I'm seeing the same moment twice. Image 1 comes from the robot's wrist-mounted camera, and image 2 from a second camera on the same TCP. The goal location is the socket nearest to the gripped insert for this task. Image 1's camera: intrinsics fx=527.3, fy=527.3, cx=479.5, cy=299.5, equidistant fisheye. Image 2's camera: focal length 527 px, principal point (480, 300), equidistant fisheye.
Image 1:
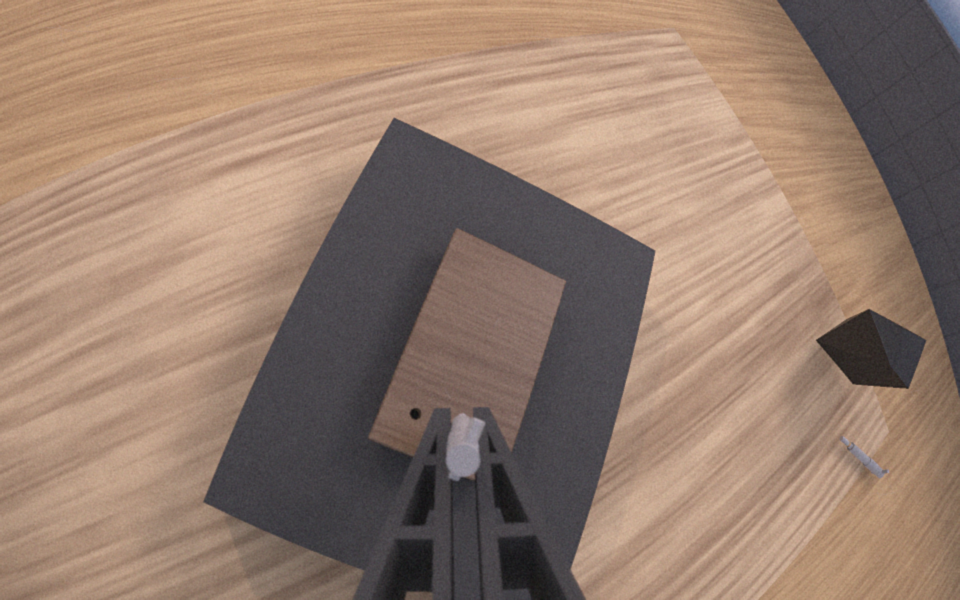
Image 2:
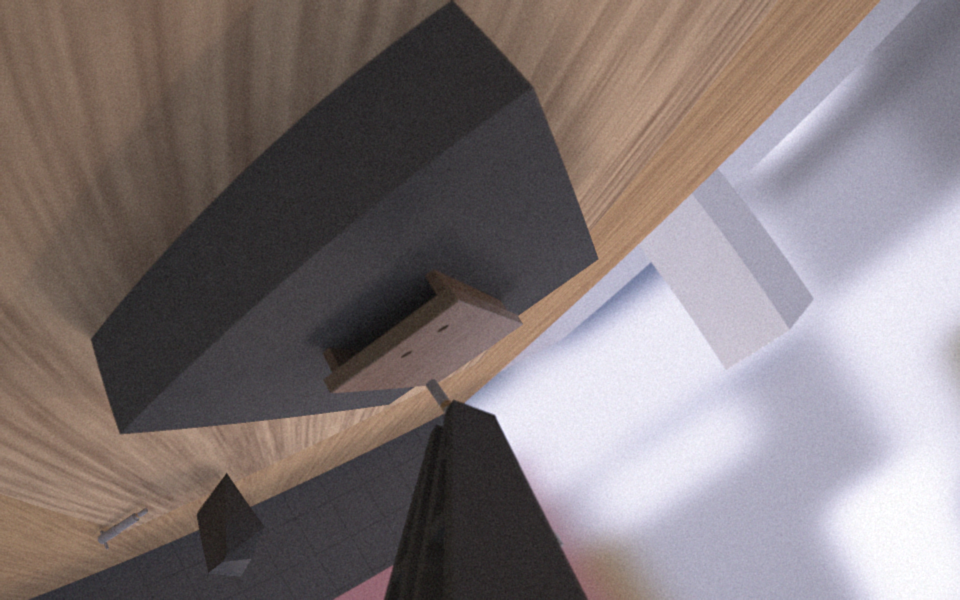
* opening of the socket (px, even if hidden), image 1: (453, 429)
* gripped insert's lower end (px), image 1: (461, 419)
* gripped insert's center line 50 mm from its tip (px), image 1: (462, 450)
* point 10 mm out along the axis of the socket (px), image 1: (461, 427)
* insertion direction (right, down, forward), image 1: [-0.30, 0.29, 0.91]
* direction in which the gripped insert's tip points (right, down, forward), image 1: [-0.04, 0.09, 1.00]
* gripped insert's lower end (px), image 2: (430, 382)
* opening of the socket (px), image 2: (406, 354)
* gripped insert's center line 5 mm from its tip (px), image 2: (439, 395)
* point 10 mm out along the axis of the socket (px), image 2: (423, 382)
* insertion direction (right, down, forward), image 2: [-0.52, -0.81, 0.26]
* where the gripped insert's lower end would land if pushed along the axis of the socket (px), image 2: (412, 352)
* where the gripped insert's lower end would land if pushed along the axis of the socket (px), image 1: (453, 421)

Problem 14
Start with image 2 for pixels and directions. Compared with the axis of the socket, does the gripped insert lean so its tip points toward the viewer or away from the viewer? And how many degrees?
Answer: away, 20°

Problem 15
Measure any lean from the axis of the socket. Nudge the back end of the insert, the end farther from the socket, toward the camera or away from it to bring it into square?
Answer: Away from it

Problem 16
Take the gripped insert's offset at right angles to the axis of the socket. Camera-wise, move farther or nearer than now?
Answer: Nearer
